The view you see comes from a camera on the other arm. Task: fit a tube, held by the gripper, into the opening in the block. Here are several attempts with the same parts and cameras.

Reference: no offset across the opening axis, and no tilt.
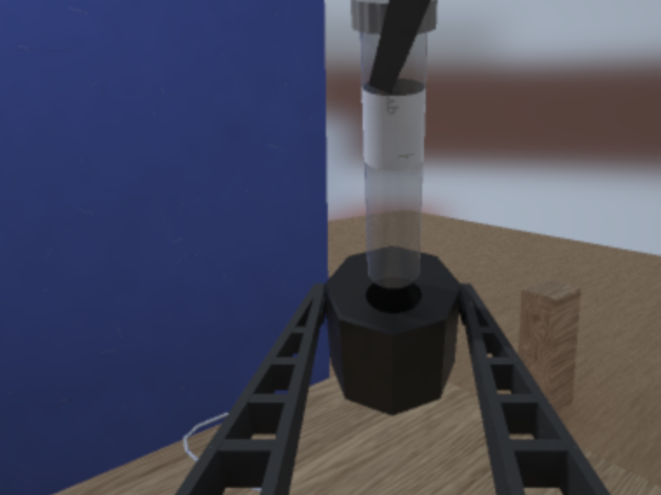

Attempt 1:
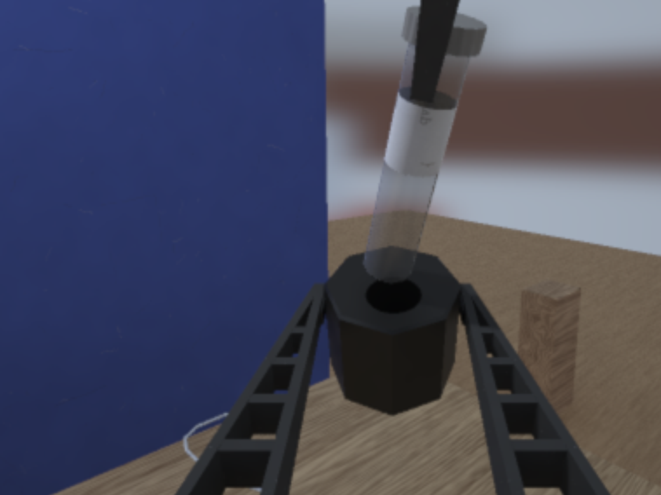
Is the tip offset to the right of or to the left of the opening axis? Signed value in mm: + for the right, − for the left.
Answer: -2
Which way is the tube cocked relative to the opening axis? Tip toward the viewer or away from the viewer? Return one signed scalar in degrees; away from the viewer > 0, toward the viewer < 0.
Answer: 3
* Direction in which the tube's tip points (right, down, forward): [-0.19, 0.83, 0.53]

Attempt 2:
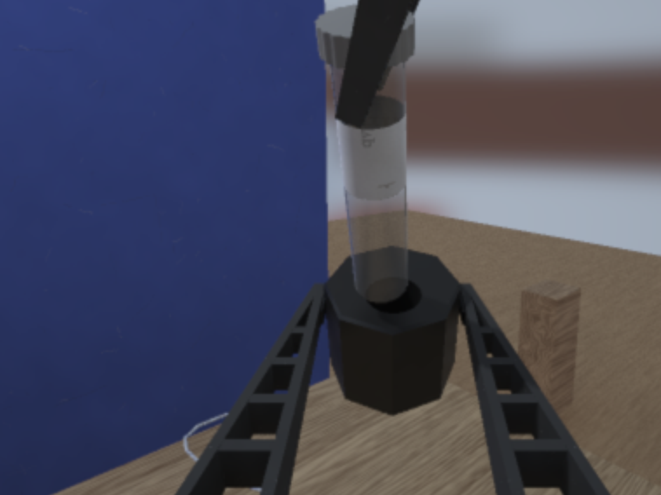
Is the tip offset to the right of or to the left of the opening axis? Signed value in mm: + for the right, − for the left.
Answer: -4
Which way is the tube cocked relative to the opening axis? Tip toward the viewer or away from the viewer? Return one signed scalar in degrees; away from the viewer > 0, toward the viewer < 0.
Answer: 10
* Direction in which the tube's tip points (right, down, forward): [0.03, 0.76, 0.64]

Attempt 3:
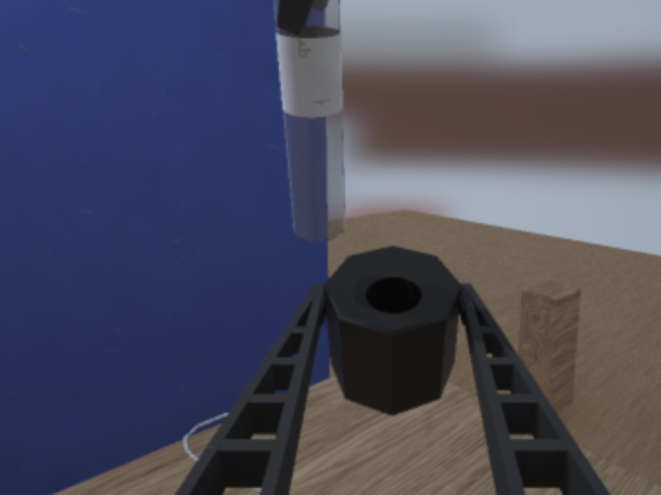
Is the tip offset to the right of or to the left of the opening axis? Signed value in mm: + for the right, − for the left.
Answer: -24
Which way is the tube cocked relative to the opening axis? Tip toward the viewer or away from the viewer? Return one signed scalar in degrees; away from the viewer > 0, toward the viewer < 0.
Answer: 0
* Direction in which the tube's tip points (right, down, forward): [-0.03, 0.86, 0.50]

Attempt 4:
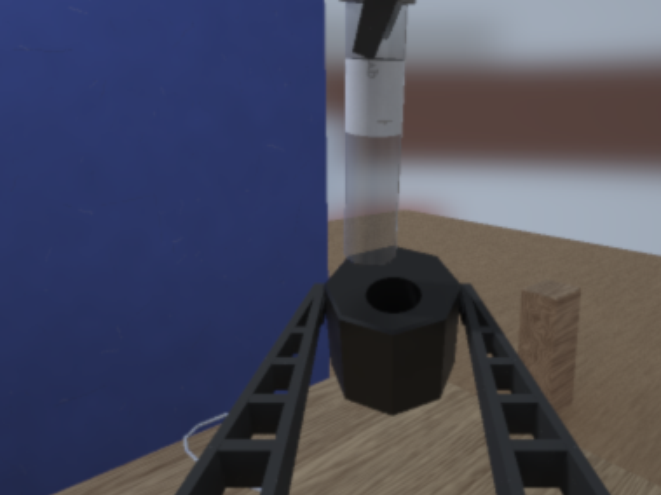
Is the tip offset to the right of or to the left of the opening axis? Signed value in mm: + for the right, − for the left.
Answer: -8
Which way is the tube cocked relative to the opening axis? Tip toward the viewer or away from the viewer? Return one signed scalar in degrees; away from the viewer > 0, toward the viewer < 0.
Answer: -10
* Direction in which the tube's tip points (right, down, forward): [-0.04, 0.94, 0.34]

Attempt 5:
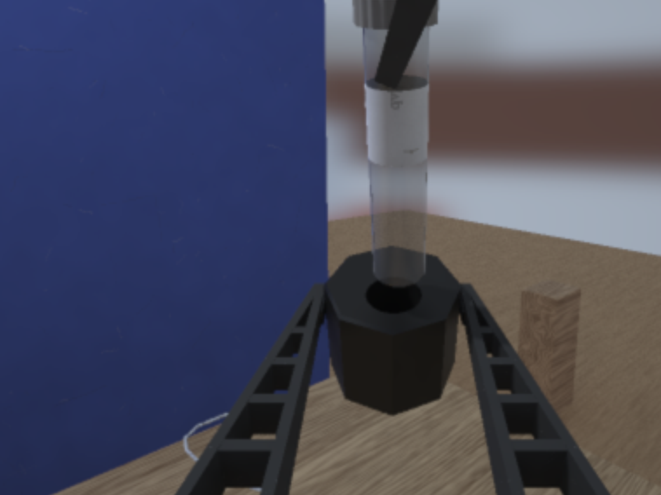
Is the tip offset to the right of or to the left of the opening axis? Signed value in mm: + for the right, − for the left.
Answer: 2
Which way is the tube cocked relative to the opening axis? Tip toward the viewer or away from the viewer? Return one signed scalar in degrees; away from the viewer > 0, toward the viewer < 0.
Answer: -1
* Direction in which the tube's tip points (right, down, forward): [0.02, 0.87, 0.48]

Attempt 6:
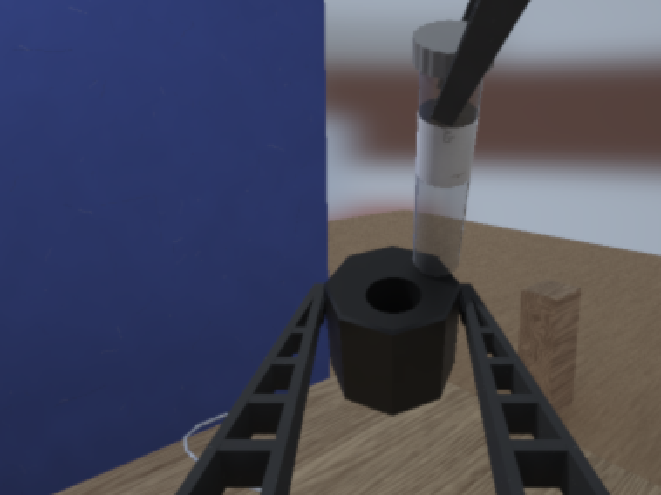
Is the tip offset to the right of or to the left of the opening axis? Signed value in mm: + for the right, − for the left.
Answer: 15
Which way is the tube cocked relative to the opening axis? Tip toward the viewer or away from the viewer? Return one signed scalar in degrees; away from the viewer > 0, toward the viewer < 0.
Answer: 12
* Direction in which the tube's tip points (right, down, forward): [0.00, 0.74, 0.67]

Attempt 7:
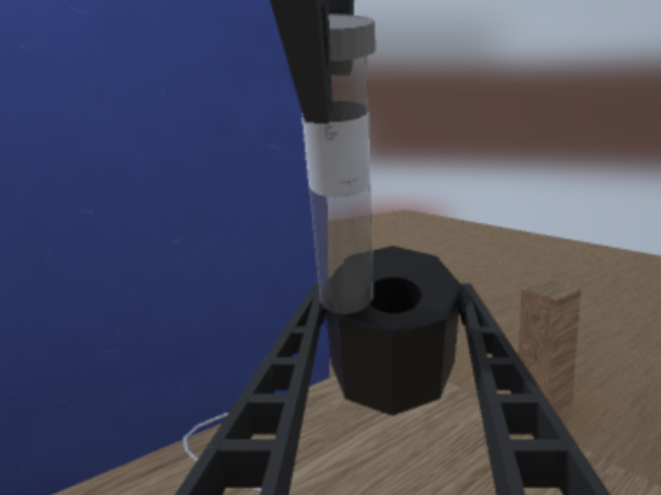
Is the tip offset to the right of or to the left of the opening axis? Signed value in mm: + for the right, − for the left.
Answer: -16
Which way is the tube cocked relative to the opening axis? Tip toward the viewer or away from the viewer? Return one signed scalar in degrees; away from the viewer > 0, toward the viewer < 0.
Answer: 0
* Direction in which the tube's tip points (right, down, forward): [0.00, 0.87, 0.50]
